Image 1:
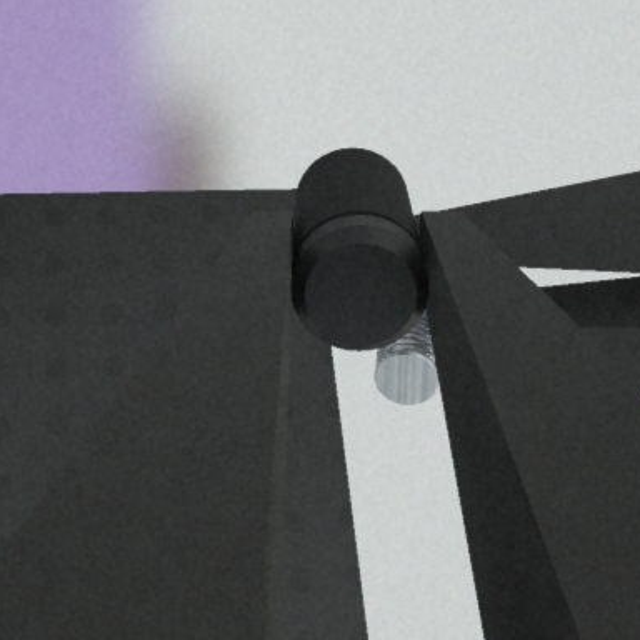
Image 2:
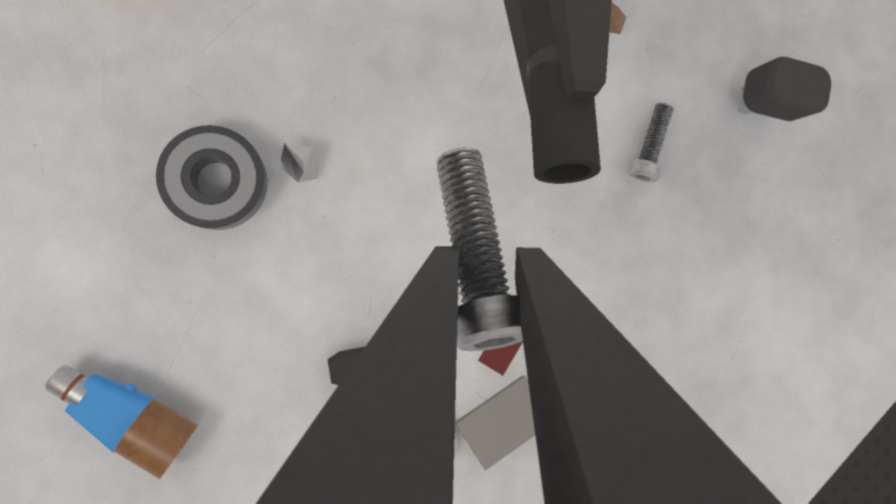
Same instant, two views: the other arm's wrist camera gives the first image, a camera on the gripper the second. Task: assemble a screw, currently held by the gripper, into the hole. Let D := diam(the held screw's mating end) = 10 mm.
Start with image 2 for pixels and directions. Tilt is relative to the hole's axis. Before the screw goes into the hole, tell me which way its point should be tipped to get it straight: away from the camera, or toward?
Toward
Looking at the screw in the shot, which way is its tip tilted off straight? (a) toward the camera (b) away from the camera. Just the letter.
b
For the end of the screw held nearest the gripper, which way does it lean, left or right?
right
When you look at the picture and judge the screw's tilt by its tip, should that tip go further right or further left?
The tip should go further right.
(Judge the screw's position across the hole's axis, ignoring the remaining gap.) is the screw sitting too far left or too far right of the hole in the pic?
too far left
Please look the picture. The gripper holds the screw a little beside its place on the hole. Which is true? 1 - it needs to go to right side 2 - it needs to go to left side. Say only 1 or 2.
1
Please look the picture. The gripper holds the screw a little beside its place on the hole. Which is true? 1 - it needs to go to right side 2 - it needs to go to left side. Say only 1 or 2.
1
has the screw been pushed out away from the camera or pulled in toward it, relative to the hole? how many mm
pulled in toward the camera, 18.3 mm
